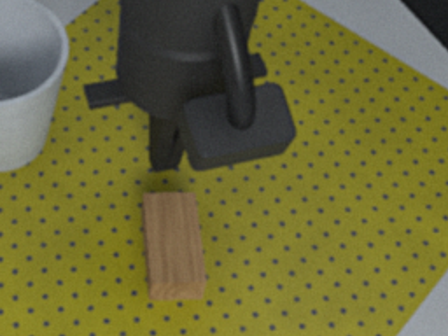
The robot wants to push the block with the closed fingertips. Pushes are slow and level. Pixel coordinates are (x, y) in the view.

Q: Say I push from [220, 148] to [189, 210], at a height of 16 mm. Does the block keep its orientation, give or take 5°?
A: Yes
